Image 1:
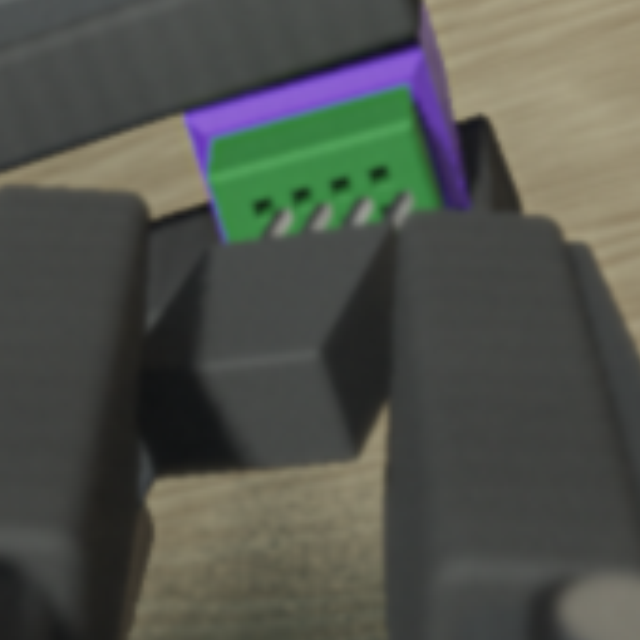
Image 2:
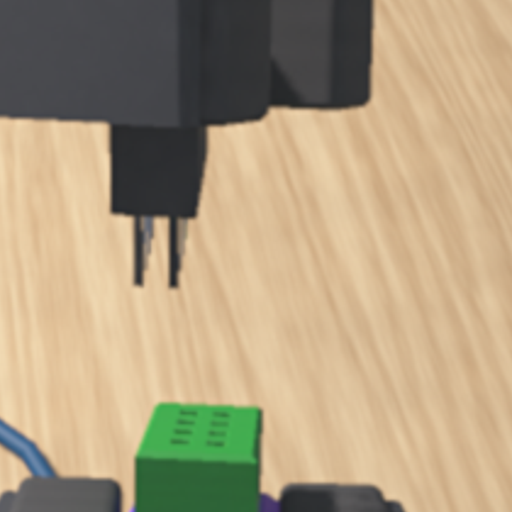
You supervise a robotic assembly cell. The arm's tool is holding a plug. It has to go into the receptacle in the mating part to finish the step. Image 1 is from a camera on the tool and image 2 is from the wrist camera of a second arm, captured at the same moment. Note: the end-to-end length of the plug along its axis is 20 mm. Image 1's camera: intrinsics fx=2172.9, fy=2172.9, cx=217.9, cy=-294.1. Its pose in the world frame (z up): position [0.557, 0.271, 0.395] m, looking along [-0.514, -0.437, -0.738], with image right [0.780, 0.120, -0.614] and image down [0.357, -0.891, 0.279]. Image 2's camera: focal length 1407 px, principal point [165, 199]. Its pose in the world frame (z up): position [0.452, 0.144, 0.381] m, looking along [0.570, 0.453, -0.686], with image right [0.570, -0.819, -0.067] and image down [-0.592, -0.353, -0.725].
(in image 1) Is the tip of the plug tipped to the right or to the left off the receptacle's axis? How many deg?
18° right
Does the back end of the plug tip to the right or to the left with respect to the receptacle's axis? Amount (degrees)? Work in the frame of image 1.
18° left
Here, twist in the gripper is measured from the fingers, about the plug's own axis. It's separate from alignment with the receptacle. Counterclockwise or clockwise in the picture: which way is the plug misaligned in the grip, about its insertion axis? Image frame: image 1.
counterclockwise
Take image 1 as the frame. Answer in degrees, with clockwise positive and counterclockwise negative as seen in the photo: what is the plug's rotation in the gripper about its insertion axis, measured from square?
-21°
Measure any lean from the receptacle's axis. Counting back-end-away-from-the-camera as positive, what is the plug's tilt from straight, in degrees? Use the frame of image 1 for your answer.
6 degrees
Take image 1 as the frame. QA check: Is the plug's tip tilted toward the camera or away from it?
The tip is tilted 6° toward the camera.
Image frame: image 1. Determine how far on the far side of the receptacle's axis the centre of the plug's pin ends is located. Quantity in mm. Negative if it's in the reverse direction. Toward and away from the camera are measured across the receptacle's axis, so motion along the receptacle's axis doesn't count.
-4.1
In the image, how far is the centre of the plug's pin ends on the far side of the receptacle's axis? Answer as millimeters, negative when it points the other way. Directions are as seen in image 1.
-4.1
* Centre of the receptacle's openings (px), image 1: [328, 211]
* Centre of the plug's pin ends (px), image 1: [350, 226]
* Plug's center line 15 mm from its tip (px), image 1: [266, 365]
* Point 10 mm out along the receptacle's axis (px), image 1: [328, 278]
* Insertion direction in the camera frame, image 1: [0.04, -0.16, 0.99]
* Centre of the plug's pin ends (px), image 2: [161, 260]
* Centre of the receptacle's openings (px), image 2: [202, 426]
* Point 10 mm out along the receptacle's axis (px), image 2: [206, 293]
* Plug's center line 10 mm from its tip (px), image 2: [161, 136]
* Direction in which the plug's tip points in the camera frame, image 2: [0.00, 0.90, 0.43]
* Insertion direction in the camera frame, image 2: [-0.02, 0.99, 0.12]
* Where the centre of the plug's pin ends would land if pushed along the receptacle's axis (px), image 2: [158, 415]
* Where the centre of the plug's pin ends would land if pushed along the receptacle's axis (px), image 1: [348, 150]
